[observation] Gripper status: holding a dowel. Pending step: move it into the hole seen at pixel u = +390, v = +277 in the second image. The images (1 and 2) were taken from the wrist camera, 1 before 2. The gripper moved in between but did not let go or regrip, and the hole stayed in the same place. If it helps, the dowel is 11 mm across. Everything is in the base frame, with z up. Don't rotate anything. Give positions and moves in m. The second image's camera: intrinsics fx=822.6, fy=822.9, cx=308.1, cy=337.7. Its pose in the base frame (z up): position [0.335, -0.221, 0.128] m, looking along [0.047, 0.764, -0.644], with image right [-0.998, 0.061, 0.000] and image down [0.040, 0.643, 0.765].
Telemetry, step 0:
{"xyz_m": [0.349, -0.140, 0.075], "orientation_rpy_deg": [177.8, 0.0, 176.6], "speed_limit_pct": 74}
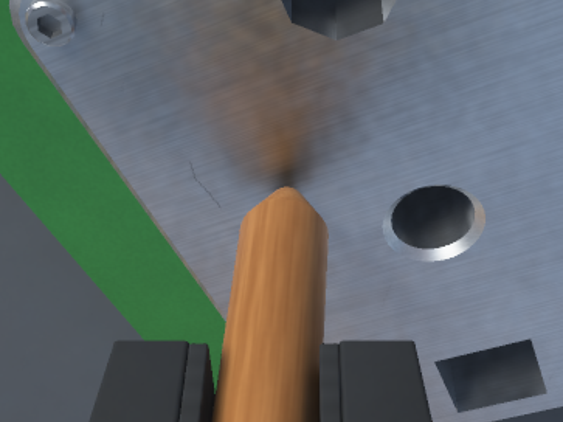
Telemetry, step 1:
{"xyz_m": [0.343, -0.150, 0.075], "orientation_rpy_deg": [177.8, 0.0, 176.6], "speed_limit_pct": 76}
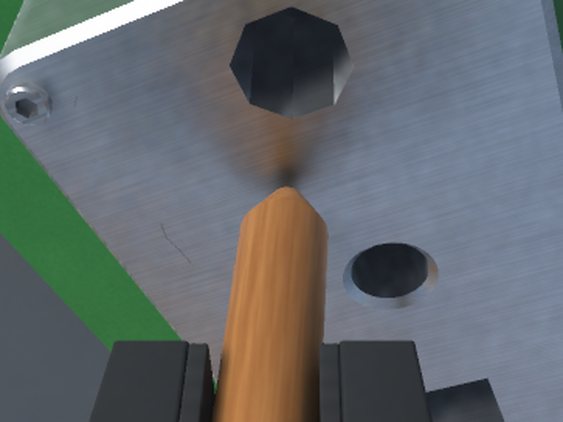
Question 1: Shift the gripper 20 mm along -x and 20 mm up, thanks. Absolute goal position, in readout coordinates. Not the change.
[0.323, -0.150, 0.095]

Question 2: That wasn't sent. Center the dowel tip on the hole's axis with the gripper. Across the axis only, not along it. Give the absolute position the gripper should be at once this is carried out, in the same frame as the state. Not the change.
[0.329, -0.133, 0.075]

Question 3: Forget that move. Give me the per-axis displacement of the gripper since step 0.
[-0.006, -0.010, 0.000]

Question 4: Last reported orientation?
[177.8, 0.0, 176.6]
